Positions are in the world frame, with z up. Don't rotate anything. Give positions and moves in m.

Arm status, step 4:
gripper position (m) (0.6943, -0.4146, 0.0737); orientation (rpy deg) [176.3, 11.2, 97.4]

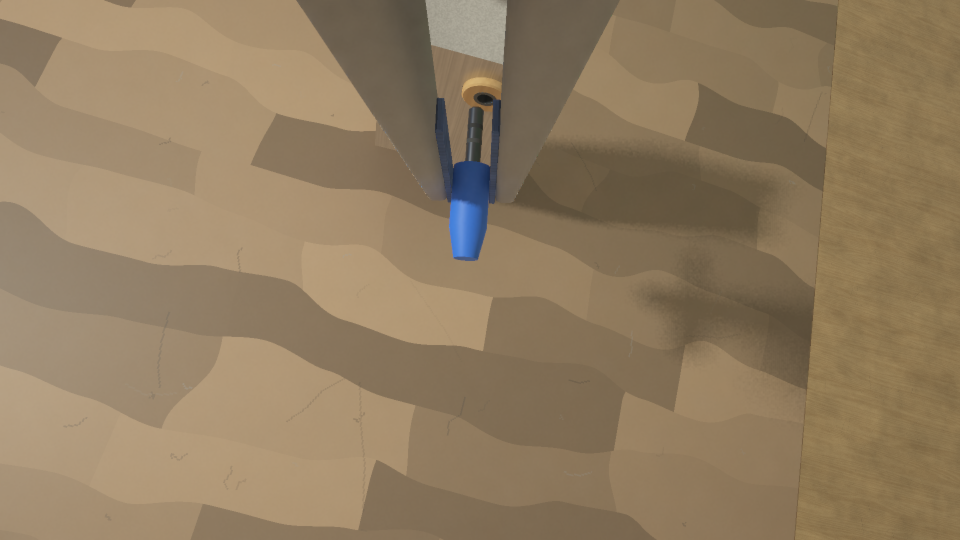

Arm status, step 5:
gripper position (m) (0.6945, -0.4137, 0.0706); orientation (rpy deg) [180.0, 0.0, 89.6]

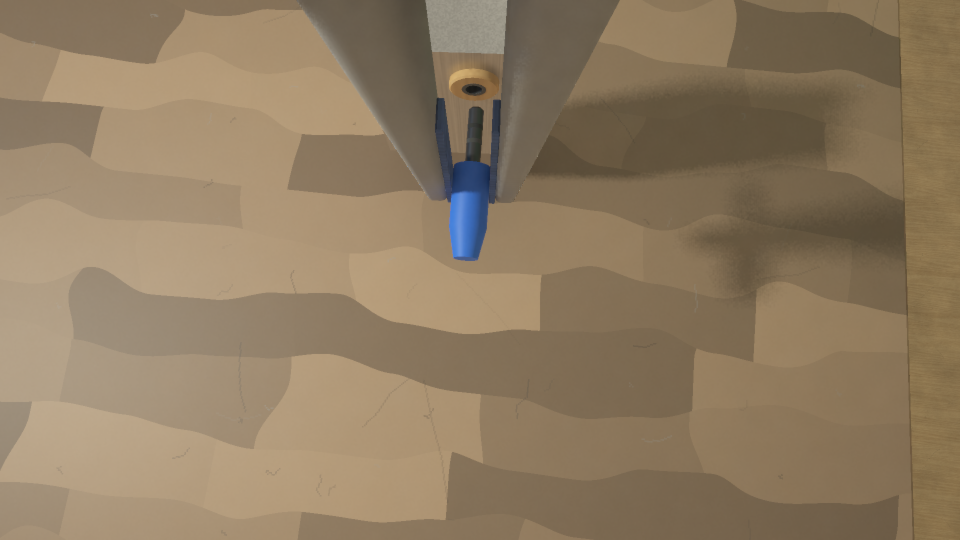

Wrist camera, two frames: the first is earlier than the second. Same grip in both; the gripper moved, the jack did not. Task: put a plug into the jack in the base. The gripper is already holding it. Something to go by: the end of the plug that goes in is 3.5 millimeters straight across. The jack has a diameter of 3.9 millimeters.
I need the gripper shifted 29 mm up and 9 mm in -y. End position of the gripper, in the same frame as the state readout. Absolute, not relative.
(0.6945, -0.4227, 0.0996)
